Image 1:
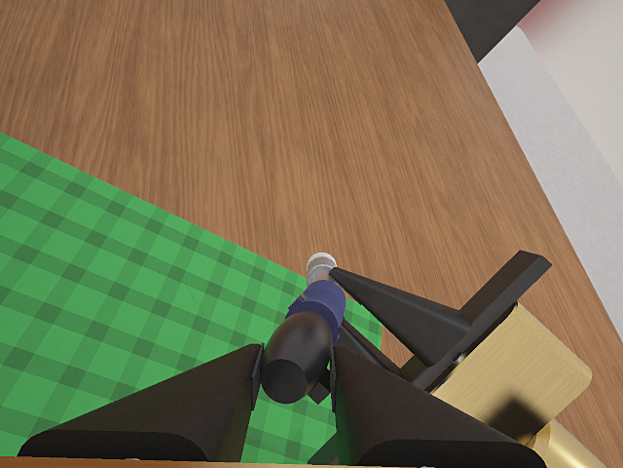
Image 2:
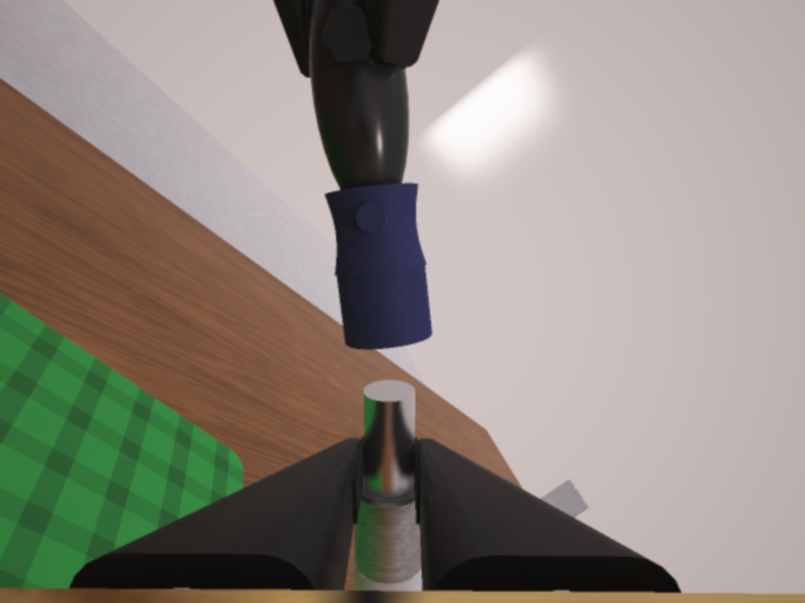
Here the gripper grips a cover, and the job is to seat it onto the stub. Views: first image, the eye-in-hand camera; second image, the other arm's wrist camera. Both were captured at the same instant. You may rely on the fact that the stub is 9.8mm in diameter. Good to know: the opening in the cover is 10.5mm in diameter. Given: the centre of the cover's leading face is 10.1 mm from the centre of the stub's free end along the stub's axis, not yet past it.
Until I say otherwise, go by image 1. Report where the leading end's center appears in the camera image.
(324, 301)
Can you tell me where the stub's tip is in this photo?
(323, 293)
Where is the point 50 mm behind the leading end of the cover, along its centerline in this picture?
(294, 360)
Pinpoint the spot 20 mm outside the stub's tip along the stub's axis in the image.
(325, 310)
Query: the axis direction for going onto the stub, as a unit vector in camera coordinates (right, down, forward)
[0.00, -0.14, 0.99]
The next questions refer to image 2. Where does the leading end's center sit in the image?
(388, 339)
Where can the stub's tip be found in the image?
(389, 390)
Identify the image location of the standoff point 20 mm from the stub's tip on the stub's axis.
(388, 286)
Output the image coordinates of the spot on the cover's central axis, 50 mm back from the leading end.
(355, 55)
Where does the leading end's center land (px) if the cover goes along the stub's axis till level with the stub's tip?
(389, 389)
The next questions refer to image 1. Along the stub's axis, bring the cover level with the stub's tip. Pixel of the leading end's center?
(323, 293)
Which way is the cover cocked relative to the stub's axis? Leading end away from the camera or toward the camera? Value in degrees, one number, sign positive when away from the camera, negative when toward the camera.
1
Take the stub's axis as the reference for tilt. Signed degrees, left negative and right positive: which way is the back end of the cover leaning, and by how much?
-10°
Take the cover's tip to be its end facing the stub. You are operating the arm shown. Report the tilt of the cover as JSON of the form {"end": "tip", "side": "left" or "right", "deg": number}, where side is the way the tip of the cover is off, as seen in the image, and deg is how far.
{"end": "tip", "side": "right", "deg": 10}
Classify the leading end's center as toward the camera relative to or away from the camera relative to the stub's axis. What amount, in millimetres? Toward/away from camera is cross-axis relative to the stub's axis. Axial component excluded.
0 mm
